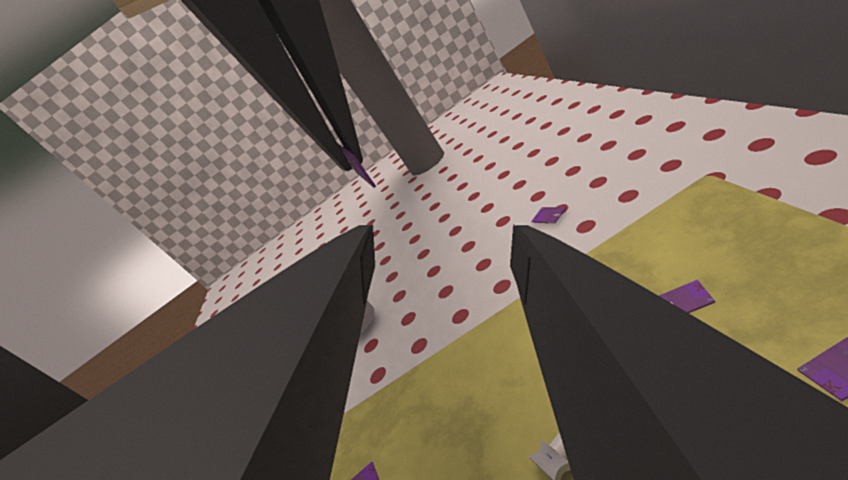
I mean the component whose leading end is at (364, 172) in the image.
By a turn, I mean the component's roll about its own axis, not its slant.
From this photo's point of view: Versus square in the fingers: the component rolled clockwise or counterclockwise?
Counterclockwise
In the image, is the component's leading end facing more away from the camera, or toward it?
Toward
